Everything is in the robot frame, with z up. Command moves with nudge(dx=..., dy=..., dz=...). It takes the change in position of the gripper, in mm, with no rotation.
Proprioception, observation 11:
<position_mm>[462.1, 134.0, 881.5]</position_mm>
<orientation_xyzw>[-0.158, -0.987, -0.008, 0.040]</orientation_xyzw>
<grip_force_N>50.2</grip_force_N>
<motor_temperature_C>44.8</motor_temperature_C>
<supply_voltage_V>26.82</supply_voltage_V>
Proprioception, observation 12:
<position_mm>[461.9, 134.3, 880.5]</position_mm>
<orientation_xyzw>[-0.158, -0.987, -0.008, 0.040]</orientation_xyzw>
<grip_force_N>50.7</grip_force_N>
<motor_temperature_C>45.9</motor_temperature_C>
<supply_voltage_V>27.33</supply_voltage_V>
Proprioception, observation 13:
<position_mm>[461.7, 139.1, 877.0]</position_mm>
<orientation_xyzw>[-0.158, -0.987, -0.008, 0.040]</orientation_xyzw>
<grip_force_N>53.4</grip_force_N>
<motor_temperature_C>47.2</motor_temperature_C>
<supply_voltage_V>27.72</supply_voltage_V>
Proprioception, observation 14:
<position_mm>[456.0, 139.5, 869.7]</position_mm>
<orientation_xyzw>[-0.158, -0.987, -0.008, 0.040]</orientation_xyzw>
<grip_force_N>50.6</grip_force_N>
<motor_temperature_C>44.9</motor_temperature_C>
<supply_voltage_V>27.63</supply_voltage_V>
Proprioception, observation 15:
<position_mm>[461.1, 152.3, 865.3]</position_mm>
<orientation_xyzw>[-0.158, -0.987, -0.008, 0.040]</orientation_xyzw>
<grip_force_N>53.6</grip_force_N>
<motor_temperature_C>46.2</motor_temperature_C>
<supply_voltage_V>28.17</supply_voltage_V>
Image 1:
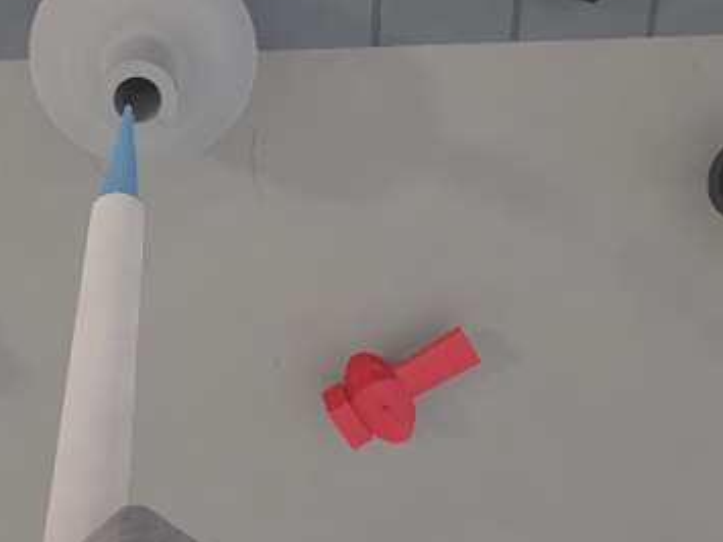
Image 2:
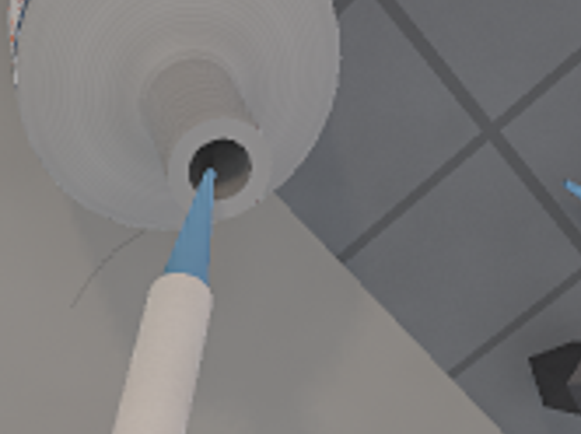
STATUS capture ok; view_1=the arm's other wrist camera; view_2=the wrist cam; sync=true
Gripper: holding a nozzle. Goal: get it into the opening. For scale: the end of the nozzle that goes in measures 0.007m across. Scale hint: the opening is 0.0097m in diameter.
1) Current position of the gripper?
[461.1, 152.3, 865.3]

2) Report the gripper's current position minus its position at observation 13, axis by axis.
[-0.6, 13.2, -11.7]

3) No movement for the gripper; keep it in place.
nudge(dx=0.0, dy=0.0, dz=0.0)

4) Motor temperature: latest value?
46.2 C
